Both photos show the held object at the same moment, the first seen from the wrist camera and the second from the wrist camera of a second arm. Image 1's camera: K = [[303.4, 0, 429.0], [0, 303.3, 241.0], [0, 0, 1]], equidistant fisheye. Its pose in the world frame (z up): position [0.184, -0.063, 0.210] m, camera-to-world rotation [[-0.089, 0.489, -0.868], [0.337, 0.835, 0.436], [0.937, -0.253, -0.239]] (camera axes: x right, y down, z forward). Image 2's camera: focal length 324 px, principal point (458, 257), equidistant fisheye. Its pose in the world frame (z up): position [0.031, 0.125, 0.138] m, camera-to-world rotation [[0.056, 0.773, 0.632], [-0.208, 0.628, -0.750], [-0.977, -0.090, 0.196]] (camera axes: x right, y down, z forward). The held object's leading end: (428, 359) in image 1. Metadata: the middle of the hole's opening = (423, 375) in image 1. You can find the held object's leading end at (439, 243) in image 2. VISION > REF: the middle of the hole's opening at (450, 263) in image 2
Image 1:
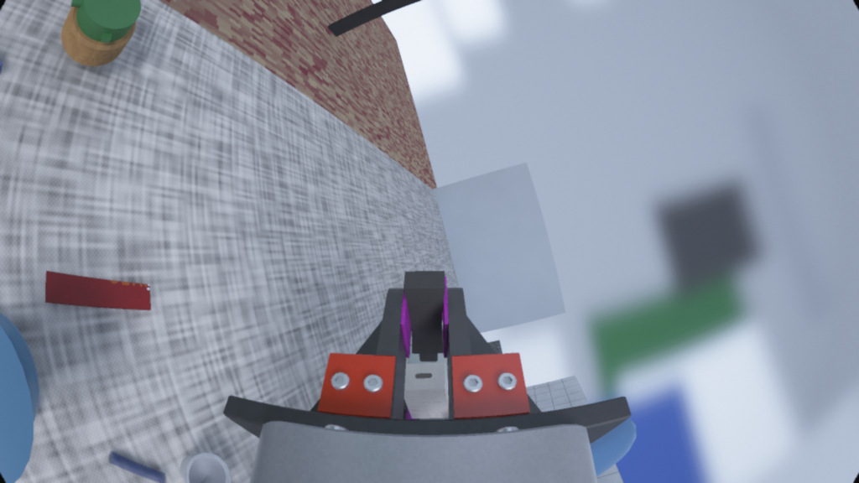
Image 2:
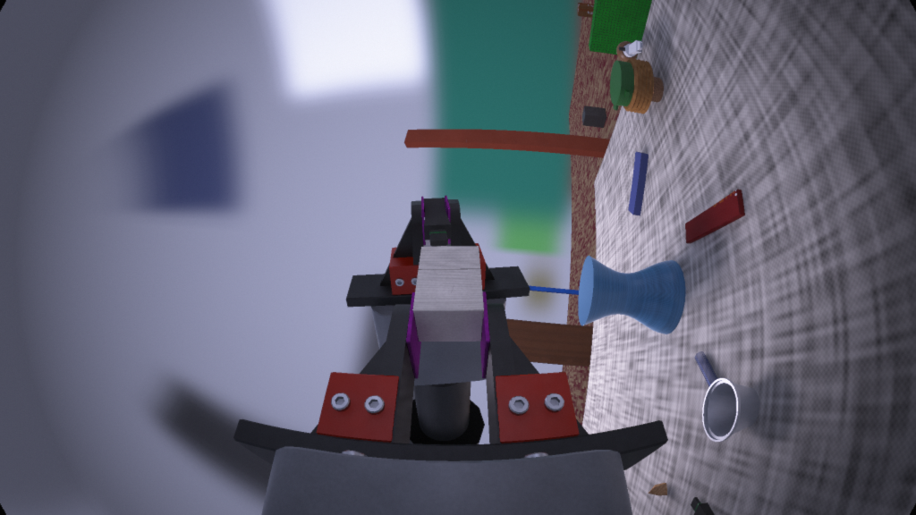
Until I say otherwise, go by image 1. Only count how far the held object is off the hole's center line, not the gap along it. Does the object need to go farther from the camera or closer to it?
Farther from the camera, by 5.4 mm.
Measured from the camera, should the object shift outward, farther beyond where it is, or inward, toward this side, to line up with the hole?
Outward
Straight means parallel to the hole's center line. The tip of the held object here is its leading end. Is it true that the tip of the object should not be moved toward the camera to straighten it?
No
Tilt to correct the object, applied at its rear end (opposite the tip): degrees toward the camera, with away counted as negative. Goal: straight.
-11.0°
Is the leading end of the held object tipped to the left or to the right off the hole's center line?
Left
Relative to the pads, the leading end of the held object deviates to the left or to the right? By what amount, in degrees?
0.0 degrees
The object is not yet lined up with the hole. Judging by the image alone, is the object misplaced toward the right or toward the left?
Toward the right
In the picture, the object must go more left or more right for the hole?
More left
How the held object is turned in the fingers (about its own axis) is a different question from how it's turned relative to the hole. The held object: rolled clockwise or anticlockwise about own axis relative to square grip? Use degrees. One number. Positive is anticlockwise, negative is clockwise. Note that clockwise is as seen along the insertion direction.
0.0
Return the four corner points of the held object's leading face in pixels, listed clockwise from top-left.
(419, 356), (437, 356), (437, 362), (419, 362)
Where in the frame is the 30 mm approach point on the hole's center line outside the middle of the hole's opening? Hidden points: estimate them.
(412, 330)
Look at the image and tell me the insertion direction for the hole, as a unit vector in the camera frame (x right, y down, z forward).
[0.13, 0.87, 0.48]
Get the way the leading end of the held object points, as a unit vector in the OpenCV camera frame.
[0.02, 0.78, 0.63]
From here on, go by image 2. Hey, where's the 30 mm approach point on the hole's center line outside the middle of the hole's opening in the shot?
(451, 217)
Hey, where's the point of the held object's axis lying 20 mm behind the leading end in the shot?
(436, 223)
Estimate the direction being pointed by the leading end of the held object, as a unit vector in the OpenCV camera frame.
[0.11, 0.49, -0.87]
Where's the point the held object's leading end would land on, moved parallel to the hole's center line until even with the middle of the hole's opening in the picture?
(437, 272)
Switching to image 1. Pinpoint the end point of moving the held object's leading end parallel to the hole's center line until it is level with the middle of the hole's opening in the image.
(434, 383)
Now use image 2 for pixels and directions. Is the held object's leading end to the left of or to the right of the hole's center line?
Left
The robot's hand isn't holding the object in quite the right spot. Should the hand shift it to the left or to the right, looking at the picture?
It should shift it to the right.
